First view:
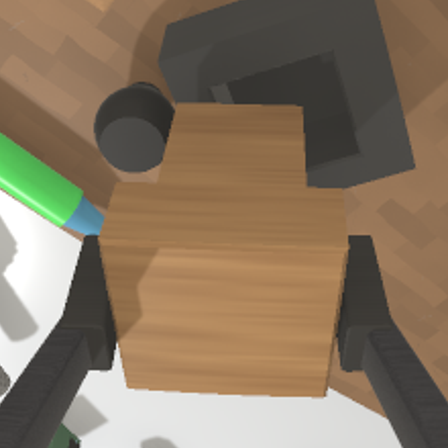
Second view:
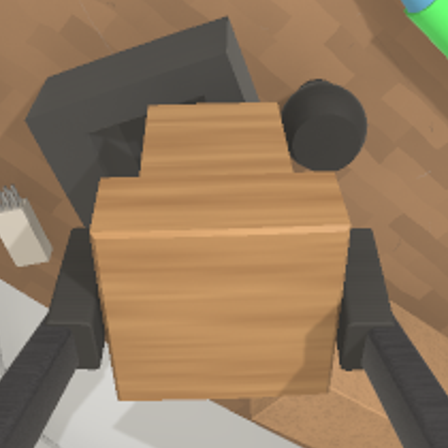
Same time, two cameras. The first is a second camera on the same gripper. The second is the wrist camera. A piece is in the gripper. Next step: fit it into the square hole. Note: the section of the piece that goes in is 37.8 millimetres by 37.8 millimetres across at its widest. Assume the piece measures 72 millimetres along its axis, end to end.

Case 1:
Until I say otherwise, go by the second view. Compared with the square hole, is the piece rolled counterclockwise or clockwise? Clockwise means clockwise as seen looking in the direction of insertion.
Clockwise
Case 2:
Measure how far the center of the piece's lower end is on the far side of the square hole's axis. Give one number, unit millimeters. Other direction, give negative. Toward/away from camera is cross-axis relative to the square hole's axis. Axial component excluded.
-10
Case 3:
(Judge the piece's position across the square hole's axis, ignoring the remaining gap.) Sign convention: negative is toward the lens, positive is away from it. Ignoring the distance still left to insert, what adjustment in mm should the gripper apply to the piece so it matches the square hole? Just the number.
10
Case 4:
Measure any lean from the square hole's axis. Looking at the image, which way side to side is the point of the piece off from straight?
Left
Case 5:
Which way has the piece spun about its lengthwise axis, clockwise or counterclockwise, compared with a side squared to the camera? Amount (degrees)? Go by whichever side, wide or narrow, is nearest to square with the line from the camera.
1.5° clockwise
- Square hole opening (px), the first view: (288, 122)
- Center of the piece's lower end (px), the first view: (239, 156)
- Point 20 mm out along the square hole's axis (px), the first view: (292, 156)
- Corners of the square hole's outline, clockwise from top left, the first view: (210, 89), (330, 52), (360, 154), (250, 186)
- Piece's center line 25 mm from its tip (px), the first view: (235, 205)
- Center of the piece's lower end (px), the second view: (213, 158)
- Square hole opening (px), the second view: (166, 167)
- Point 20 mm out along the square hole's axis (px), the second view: (160, 203)
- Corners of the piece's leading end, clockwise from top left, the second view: (148, 105), (277, 102), (273, 207), (155, 211)
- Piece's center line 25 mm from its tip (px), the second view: (216, 205)
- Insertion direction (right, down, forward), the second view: [0.01, -0.55, 0.84]
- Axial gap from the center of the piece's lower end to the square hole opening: 8 mm
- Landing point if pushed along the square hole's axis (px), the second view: (214, 146)
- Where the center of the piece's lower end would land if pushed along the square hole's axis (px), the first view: (239, 143)
